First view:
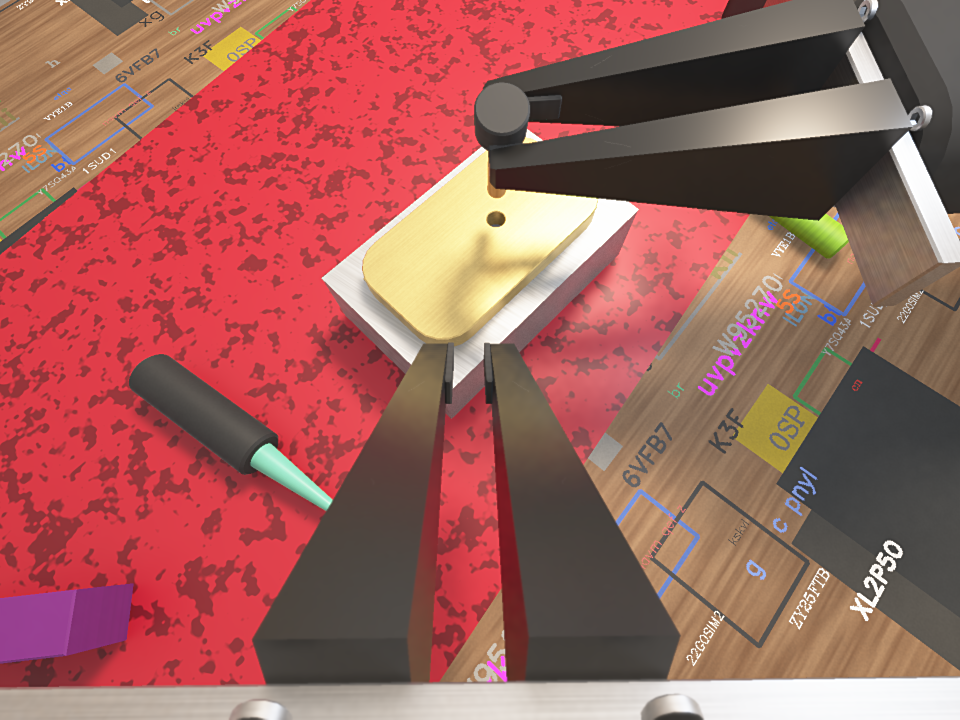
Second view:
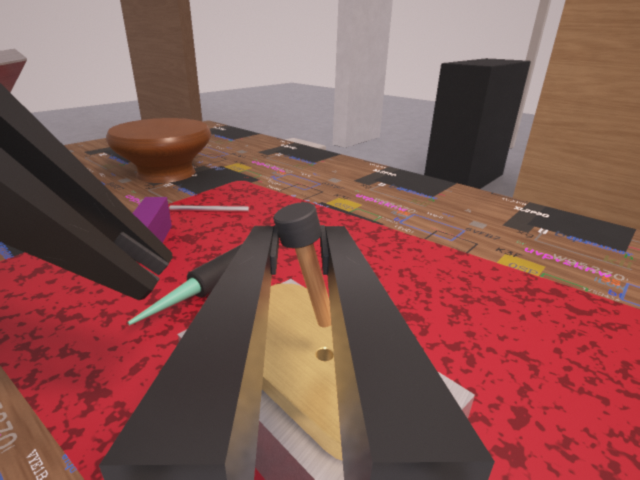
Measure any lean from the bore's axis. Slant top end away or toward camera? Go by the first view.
away
